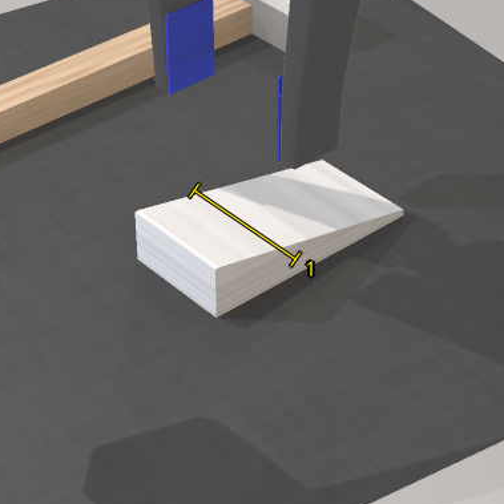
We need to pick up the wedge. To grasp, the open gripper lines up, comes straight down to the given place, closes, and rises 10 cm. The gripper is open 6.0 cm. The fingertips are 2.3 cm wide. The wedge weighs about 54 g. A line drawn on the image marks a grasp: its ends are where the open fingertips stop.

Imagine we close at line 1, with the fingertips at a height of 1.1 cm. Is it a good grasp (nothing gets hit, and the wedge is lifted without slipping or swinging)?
Yes
